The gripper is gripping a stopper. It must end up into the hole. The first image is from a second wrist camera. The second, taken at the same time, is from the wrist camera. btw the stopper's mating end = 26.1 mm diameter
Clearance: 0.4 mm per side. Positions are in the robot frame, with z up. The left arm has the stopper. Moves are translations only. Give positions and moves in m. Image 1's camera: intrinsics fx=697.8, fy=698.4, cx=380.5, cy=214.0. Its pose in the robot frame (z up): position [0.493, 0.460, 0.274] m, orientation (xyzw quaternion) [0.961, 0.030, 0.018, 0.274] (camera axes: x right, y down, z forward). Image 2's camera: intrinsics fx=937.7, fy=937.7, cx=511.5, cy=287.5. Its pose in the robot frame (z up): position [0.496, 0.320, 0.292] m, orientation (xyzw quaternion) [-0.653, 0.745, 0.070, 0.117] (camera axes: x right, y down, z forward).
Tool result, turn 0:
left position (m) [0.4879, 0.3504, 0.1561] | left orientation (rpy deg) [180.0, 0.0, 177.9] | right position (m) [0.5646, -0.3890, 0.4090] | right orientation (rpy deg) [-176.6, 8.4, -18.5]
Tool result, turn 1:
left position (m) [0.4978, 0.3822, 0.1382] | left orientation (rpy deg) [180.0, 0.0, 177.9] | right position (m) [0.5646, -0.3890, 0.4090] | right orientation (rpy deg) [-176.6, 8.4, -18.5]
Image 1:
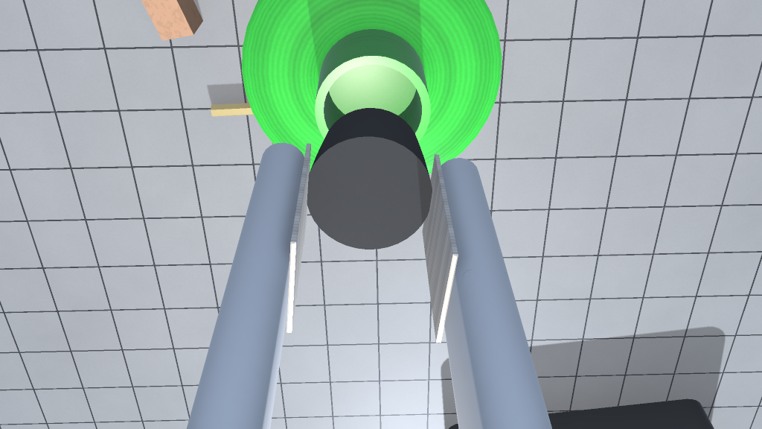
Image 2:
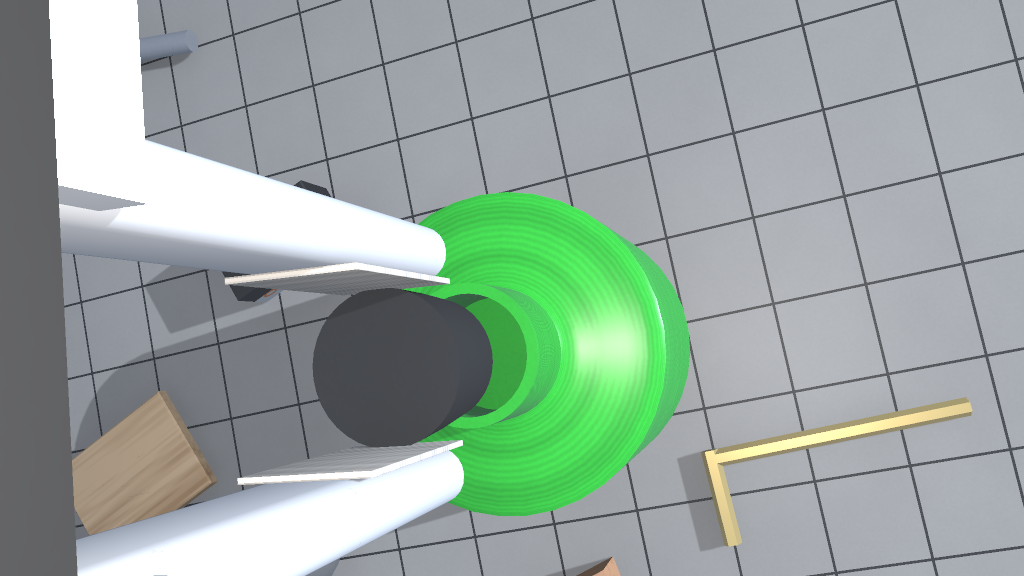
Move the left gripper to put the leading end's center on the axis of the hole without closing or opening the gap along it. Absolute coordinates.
[0.4984, 0.3832, 0.1382]
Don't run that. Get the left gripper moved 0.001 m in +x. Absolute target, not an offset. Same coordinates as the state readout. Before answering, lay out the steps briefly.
Now at [0.4978, 0.3822, 0.1382]
Move by [0.0010, 0.0000, 0.0000]
x: 0.4978 + 0.0010 = 0.4988
y: 0.3822 + 0.0000 = 0.3822
z: 0.1382 + 0.0000 = 0.1382
Answer: [0.4988, 0.3822, 0.1382]
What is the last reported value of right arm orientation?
[-176.6, 8.4, -18.5]
